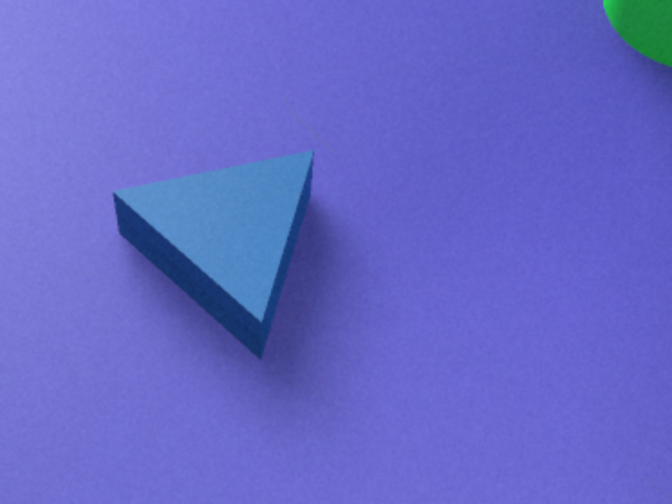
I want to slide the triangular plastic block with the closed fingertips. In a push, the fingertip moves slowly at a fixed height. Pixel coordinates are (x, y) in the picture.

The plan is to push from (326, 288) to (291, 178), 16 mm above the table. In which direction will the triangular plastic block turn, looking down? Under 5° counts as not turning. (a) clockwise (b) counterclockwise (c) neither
b
